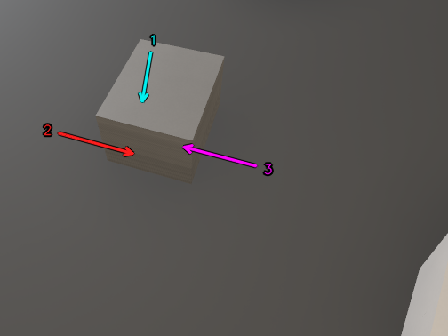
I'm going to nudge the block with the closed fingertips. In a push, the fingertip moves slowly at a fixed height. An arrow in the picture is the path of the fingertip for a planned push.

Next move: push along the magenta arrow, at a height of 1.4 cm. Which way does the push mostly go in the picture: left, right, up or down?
left

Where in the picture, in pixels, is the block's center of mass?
[165, 109]

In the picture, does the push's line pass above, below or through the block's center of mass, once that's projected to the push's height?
Below it

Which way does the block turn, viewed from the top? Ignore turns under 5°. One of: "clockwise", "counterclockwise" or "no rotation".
clockwise
